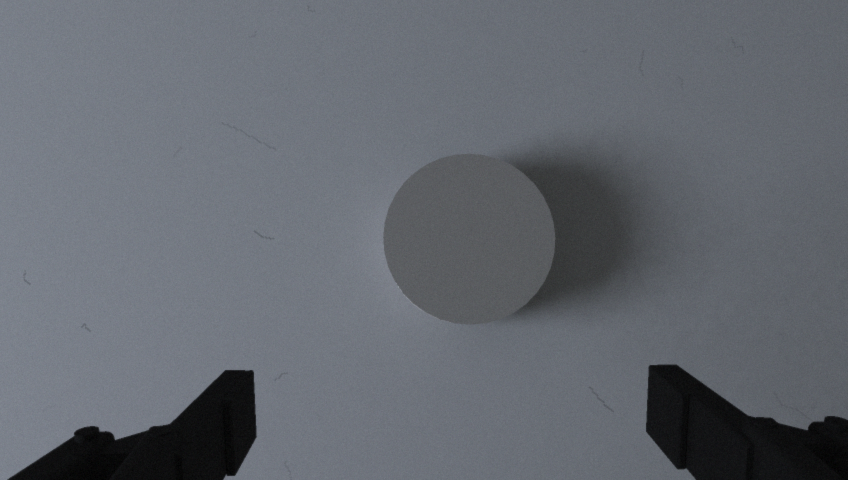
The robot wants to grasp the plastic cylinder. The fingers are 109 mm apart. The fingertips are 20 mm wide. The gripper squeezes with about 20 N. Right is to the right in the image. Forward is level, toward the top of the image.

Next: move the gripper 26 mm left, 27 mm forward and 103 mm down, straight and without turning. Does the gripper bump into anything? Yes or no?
Yes

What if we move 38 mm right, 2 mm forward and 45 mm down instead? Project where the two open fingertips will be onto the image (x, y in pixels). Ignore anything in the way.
(397, 380) and (707, 376)

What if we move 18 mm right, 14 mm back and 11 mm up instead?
(313, 466) and (734, 460)
